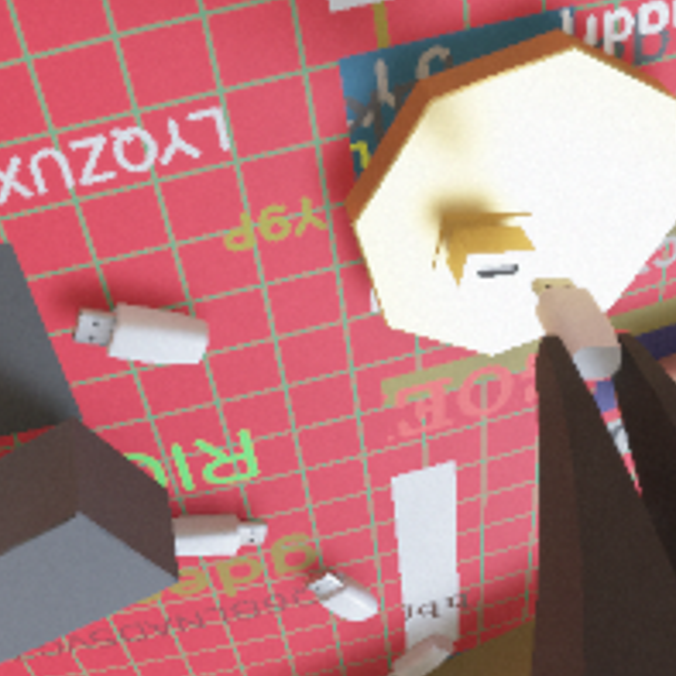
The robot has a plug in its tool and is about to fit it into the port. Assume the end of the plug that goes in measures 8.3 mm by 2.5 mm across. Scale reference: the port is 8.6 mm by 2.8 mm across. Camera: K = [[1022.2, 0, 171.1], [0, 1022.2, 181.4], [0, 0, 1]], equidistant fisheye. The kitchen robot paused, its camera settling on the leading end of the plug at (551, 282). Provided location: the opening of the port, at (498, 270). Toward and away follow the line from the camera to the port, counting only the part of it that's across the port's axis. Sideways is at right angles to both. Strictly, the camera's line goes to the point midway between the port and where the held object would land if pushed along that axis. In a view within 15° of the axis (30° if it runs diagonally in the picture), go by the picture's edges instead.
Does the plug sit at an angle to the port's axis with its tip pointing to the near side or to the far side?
far side
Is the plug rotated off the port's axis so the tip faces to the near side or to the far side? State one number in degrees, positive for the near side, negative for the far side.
-11
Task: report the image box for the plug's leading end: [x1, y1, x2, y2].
[529, 276, 572, 289]
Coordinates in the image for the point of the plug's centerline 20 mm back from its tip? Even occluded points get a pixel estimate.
(586, 345)
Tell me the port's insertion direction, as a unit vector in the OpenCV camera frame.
[-0.10, -0.55, 0.83]
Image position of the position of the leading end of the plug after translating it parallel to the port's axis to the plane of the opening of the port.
(537, 259)
